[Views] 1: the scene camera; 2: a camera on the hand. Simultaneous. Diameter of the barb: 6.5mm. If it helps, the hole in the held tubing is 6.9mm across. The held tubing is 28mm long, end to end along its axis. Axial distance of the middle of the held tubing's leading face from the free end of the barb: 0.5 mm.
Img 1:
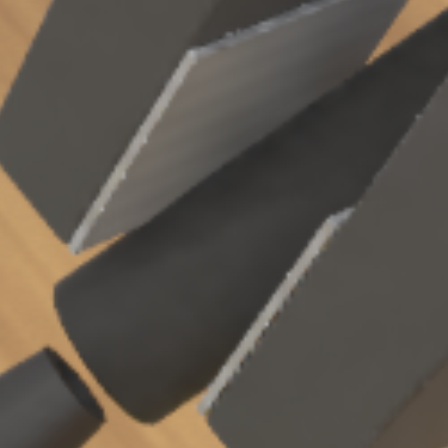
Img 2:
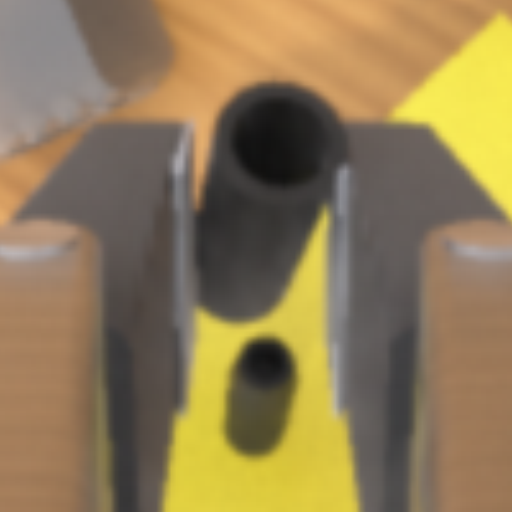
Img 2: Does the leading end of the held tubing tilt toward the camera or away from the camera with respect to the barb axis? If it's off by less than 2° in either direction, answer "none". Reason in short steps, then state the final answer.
If it were straight, the held tubing would be seen about 21° from end-on
It's seen about 20° from end-on
Its back end leans 21 - 20 = 1° toward the camera, so its leading end points away from the camera
Answer: none
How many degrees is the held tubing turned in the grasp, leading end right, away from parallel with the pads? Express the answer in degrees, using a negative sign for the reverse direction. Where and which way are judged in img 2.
-7
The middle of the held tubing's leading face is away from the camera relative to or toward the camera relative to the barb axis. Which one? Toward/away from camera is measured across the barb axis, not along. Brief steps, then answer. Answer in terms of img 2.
Img 2: leading end at (236, 274), barb at (266, 362)
Img 1: leading end at (101, 356), barb at (75, 384)
Let g be the gap along the axis, d the offset away from img 2's camera, and s the offset to the right in img 2
s ≈ -3.5 mm
In img 2 it looks 7.1 mm out along the axis: 0.3 g + 0.95 d + 0.05 s = 7.1
In img 1 it looks 2.0 mm out along the axis: 0.98 g + 0.17 d - 0.07 s = 2.0
Solving: g = 0.5 mm, d = 7.5 mm
Answer: Away
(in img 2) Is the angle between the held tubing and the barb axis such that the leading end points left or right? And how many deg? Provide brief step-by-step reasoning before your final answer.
Leading end at (236, 274)
20 mm back along its center line: (266, 185)
If it were straight, that would be at (245, 176)
The difference has a component of 21.7 px right
At about 13.64 px/mm, that's 21.7 / 13.64 = 1.6 mm
Its back end leans asin(1.6 / 20) = 5° that way, so its leading end points left
Answer: Left, 5°
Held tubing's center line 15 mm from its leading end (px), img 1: (326, 200)
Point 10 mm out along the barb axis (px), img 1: (224, 266)
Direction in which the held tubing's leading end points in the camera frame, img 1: [-0.80, 0.54, 0.26]
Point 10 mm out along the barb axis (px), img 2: (272, 324)
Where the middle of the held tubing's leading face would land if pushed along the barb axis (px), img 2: (236, 276)
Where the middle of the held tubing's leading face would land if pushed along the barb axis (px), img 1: (94, 362)
